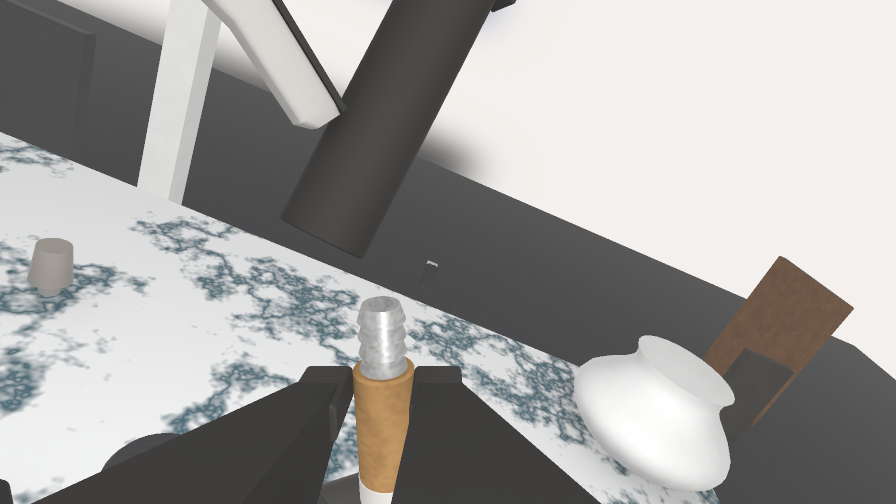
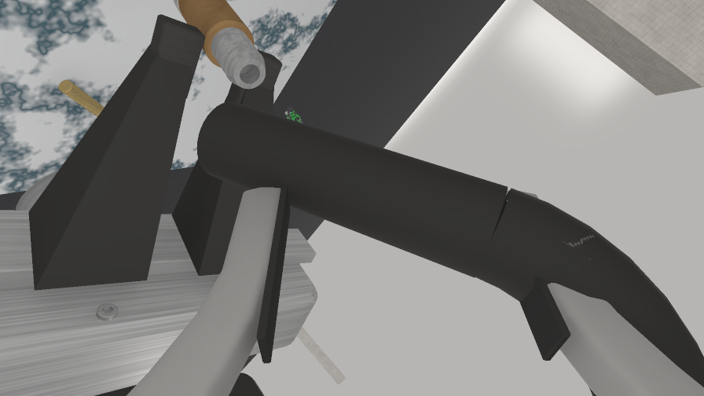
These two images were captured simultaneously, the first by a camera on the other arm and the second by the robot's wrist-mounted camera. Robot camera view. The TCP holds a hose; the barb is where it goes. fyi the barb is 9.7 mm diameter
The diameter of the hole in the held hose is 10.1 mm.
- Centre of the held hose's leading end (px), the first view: (321, 239)
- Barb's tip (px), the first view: (380, 303)
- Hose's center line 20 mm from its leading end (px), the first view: (375, 135)
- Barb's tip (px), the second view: (250, 74)
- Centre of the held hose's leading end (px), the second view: (224, 139)
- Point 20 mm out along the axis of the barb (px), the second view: (284, 123)
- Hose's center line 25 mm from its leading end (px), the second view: (332, 177)
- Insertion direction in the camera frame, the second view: [-0.49, -0.67, 0.55]
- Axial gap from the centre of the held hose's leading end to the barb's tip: 15.9 mm
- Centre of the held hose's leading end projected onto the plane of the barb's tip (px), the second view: (202, 98)
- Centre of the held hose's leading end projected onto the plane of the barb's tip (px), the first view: (328, 324)

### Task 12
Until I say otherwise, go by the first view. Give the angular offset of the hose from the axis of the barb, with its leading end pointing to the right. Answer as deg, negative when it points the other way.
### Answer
-30.3

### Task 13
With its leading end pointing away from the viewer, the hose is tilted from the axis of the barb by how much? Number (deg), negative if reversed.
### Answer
-17.0

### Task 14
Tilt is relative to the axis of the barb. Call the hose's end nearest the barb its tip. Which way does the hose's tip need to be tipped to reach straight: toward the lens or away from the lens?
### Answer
Away from the lens, by 17.0°.

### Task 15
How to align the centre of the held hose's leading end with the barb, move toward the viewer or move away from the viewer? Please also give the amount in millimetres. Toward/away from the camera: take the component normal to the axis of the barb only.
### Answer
7.0 mm away

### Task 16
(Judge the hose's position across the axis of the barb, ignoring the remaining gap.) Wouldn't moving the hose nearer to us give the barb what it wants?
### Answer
No

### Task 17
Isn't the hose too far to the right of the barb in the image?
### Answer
No

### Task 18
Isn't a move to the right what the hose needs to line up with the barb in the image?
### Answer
Yes
